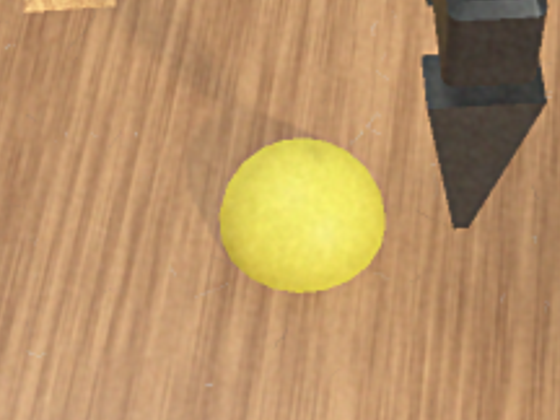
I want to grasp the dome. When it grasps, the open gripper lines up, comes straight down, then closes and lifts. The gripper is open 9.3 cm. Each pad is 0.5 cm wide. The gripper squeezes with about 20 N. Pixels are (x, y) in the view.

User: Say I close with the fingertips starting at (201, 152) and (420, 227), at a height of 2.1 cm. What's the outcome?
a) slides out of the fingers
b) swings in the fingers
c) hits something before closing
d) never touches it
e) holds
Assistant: a
